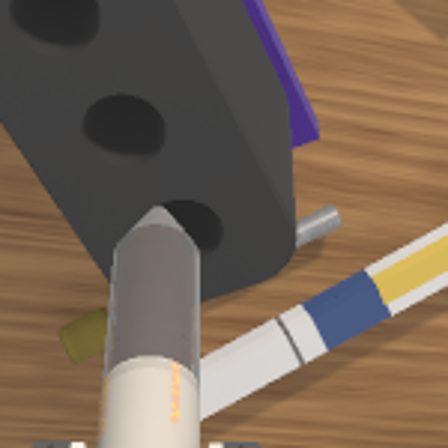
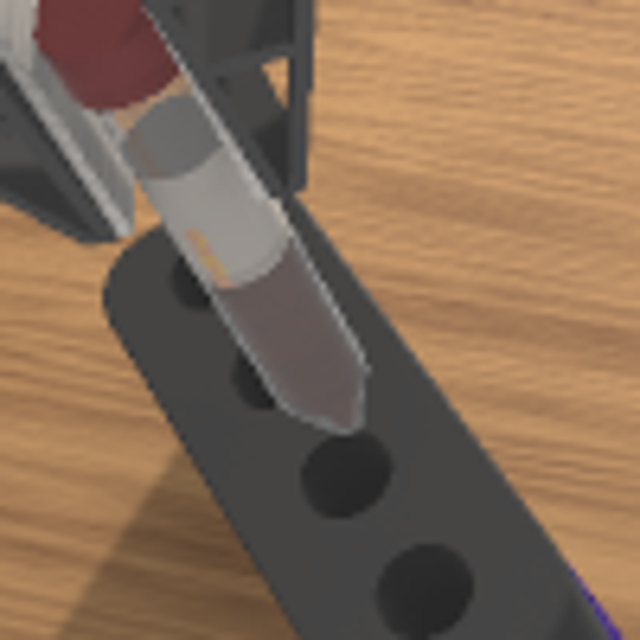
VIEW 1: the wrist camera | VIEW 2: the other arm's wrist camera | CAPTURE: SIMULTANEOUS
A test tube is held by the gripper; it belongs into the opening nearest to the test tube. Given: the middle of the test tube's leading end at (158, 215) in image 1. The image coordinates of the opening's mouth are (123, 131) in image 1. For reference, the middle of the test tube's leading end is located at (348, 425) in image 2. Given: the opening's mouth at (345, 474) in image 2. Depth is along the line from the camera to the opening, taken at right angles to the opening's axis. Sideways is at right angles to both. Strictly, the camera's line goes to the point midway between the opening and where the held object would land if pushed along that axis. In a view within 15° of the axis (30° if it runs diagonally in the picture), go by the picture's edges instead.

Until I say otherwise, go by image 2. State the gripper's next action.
Swing the test tube's back end 2° left and 3° closer to the camera, pivoting on its tip. Move the test tube 3 mm left and 5 mm farther from the camera. Then push it straight in.
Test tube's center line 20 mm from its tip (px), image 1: (154, 314)
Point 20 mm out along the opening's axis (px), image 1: (114, 226)
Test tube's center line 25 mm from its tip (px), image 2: (269, 292)
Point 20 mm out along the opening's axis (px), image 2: (285, 389)
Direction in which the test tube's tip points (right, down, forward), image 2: [0.31, 0.63, 0.71]
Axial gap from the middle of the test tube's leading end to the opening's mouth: 14 mm
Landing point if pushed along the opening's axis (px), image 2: (389, 484)
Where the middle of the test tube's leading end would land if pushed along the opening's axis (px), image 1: (162, 148)
